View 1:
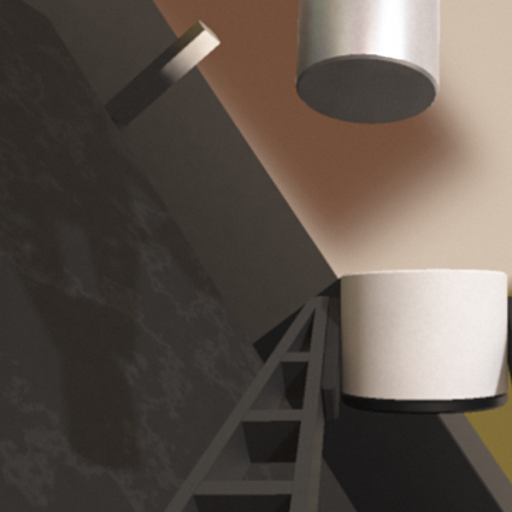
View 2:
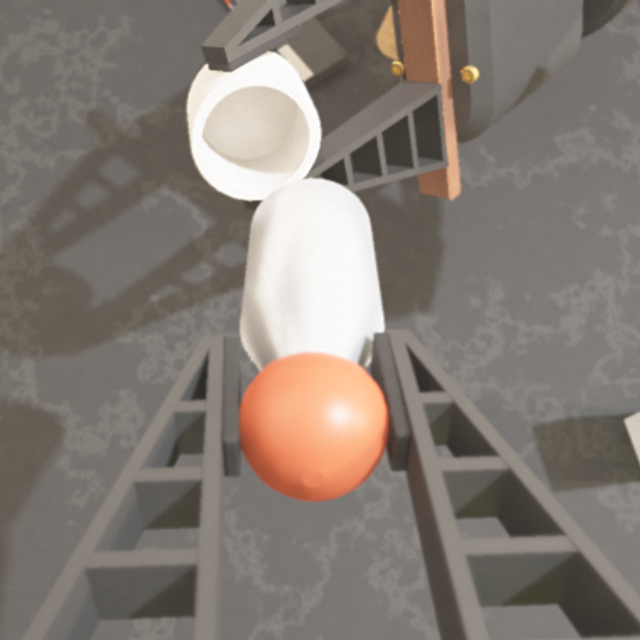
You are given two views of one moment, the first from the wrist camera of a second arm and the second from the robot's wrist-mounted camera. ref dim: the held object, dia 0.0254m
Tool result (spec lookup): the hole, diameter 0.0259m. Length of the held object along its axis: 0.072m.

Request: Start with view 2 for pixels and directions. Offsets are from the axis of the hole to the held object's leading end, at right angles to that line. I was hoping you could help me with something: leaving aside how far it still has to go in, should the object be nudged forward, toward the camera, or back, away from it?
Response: forward

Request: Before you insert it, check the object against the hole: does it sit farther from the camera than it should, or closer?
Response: Farther
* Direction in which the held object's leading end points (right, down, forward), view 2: [0.05, -0.62, 0.78]
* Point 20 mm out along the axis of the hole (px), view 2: (265, 175)
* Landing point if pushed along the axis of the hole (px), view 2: (289, 172)
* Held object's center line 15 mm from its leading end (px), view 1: (369, 16)
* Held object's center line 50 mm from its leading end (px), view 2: (312, 380)
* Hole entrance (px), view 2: (256, 140)
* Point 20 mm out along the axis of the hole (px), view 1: (422, 167)
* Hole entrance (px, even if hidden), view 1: (423, 274)
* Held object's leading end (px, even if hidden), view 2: (310, 233)
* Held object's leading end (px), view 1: (367, 94)
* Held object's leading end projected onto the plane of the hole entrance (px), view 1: (368, 273)

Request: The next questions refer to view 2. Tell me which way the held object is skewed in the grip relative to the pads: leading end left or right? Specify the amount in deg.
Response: Right, 4 degrees
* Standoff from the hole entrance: 31.8 mm
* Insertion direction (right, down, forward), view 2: [-0.11, -0.61, 0.78]

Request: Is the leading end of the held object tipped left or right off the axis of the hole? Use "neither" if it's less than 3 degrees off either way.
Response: Right
